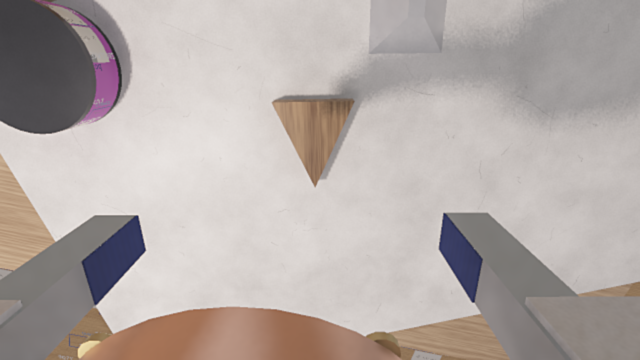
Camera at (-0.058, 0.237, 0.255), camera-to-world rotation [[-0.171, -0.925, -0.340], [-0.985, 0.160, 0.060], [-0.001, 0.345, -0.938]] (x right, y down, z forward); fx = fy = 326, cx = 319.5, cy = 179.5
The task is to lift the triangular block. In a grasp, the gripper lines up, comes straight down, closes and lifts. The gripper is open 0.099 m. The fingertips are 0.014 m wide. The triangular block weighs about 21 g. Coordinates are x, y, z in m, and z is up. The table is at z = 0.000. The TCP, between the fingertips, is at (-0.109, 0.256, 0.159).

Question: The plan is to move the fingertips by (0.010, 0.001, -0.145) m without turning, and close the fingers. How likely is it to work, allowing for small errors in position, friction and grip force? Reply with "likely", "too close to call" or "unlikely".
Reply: too close to call

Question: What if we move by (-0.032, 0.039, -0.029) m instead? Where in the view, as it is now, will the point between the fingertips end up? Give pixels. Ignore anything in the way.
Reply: (227, 274)
